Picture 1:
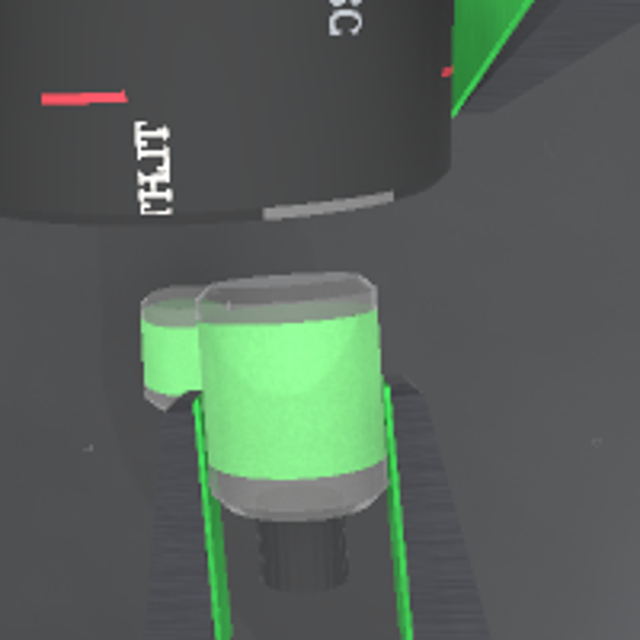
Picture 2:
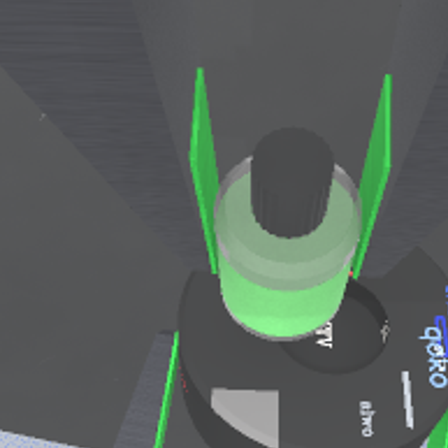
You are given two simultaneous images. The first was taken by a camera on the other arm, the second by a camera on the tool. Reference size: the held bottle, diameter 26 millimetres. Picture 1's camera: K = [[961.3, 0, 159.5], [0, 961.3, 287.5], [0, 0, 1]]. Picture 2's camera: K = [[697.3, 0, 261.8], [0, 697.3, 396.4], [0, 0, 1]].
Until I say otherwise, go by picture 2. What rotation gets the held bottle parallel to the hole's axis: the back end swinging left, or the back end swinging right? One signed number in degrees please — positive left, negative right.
-1
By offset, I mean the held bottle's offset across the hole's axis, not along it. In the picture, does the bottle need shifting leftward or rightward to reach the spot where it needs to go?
It needs shifting rightward.
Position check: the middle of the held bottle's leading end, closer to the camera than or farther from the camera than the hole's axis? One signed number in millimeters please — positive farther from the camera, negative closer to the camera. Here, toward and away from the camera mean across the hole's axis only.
-3.7
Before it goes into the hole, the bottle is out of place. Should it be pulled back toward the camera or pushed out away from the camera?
Pushed out
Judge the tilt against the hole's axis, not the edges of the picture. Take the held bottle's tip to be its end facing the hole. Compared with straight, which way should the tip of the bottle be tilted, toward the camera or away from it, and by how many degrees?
Toward the camera, 10°
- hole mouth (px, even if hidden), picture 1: [191, 184]
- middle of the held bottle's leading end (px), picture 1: [283, 280]
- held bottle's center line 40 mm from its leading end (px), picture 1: [302, 548]
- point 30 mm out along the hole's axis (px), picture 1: [201, 379]
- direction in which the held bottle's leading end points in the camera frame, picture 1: [-0.08, -0.99, -0.07]
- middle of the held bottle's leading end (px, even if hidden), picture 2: [281, 288]
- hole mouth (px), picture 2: [331, 322]
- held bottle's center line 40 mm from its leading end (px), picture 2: [291, 178]
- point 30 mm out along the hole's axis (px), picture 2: [354, 240]
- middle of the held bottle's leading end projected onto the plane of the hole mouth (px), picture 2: [276, 324]
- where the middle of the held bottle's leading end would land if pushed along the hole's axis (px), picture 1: [281, 182]
